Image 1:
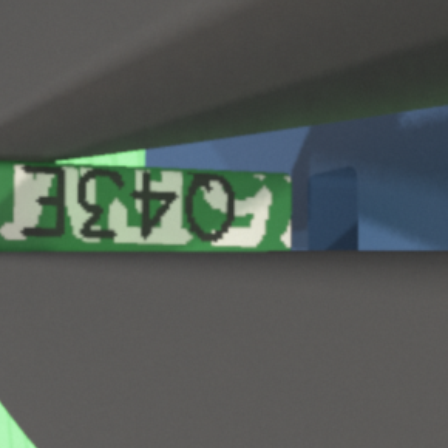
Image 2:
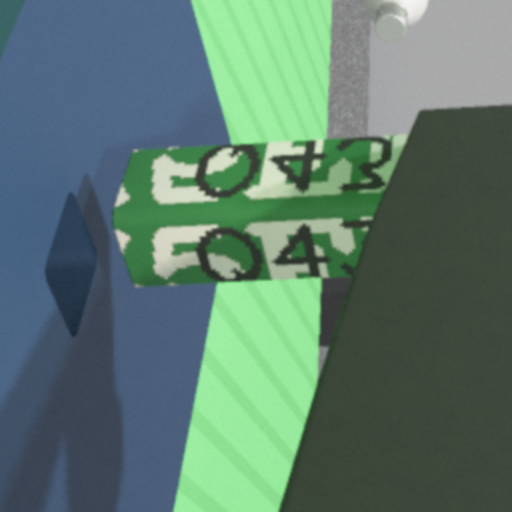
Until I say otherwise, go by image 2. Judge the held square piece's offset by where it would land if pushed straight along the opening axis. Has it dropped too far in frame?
No

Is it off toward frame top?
Yes

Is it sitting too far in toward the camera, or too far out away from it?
Too far out away from it

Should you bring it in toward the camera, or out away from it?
In toward the camera
